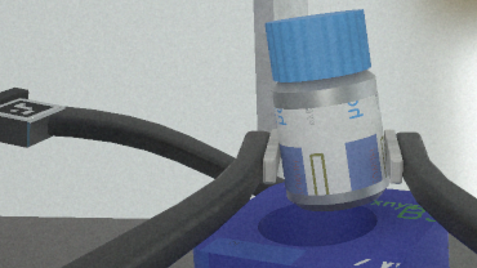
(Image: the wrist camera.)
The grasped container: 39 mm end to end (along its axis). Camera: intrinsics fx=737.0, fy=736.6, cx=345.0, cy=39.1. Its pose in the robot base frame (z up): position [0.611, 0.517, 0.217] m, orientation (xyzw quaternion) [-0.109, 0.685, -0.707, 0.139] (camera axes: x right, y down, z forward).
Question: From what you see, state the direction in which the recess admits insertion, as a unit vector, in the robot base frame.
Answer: [0.05, -0.17, -0.98]
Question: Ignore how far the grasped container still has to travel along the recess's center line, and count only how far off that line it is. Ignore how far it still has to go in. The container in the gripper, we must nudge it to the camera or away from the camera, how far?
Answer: To the camera, 4 mm.
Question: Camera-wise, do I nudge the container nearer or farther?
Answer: nearer
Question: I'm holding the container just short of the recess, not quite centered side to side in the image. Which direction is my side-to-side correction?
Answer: Leftward.
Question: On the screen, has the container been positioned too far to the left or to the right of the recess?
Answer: It has been positioned too far to the right.
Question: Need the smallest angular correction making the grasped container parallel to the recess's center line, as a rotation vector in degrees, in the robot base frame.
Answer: [-2, -6, 1]
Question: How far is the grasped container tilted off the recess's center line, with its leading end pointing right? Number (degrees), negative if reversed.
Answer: 5
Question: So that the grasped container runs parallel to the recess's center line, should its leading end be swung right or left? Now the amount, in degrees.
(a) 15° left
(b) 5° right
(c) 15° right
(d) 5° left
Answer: d
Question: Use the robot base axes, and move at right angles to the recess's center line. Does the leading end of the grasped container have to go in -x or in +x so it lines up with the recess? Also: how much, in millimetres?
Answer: +x, 3 mm
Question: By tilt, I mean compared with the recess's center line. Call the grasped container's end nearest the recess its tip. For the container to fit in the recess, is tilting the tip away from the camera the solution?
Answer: Yes
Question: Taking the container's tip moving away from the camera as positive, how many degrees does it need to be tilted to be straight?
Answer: 4°
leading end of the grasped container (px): (339, 197)
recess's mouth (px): (317, 221)
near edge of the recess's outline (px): (317, 246)
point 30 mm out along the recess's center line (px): (310, 78)
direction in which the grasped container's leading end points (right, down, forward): [0.14, 0.99, 0.07]
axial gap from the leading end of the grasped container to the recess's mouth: 4 mm
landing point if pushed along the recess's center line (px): (340, 213)
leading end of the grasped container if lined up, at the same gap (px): (316, 205)
